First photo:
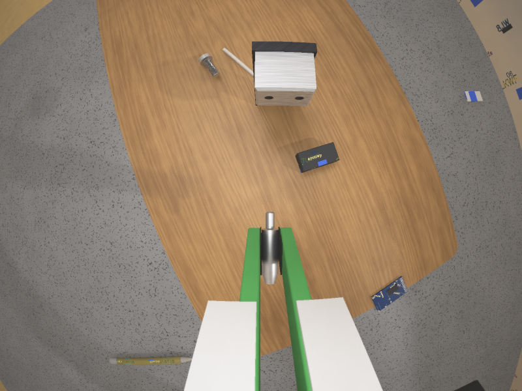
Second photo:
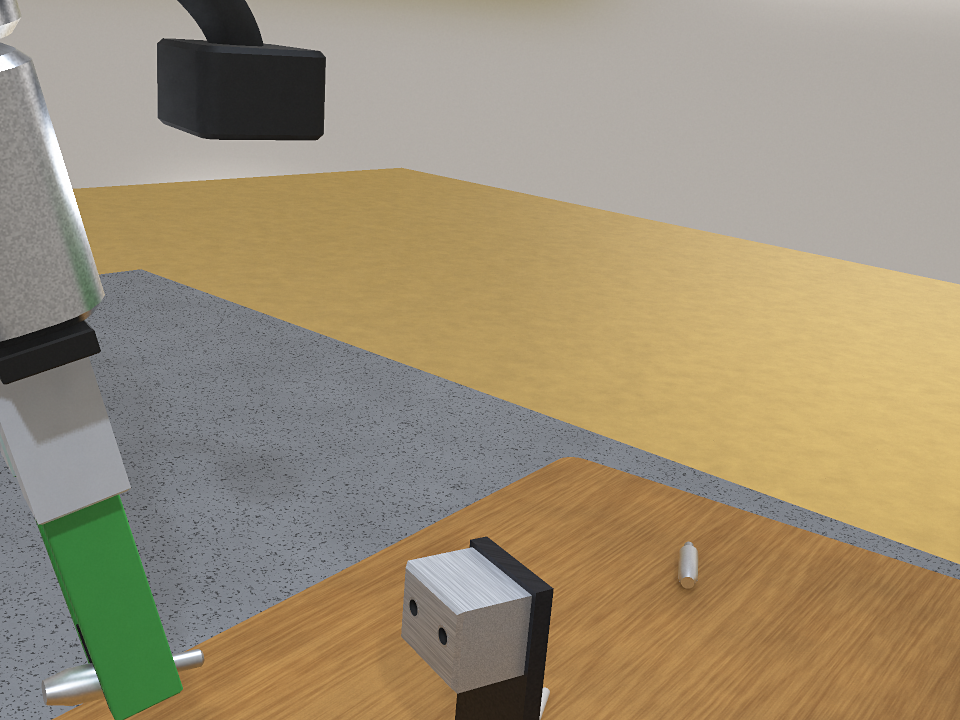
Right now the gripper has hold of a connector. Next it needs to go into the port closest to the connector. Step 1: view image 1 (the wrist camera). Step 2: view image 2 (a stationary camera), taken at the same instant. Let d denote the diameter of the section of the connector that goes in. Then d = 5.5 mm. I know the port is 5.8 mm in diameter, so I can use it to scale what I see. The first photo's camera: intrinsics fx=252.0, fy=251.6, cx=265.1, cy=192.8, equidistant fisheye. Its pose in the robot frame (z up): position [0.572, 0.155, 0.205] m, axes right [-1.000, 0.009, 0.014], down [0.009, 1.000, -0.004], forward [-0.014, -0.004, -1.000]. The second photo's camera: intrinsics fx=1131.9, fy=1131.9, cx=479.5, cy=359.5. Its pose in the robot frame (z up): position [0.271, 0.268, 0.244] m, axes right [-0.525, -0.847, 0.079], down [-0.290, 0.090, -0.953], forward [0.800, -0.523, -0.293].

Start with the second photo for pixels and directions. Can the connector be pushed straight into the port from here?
Yes. It's lined up and straight, so guide it straight in.

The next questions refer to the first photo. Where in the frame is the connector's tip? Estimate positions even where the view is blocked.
x=270, y=211

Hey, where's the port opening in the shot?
x=268, y=97

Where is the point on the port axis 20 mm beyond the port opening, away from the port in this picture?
x=269, y=126

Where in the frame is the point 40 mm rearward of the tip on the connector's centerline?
x=270, y=273

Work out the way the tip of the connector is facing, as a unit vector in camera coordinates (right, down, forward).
[0.00, -1.00, 0.01]

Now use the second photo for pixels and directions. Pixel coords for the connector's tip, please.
x=202, y=657

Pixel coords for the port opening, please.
x=413, y=607

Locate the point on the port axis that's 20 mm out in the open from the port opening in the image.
x=360, y=620

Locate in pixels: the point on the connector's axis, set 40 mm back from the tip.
x=66, y=687

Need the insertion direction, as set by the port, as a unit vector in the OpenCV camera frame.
[0.85, -0.09, 0.52]

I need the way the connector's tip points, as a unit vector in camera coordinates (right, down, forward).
[0.85, -0.08, 0.52]

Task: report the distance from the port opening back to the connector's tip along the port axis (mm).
73.9 mm

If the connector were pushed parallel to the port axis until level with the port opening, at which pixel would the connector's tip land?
x=413, y=607

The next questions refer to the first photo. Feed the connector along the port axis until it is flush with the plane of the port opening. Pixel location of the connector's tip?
x=268, y=97
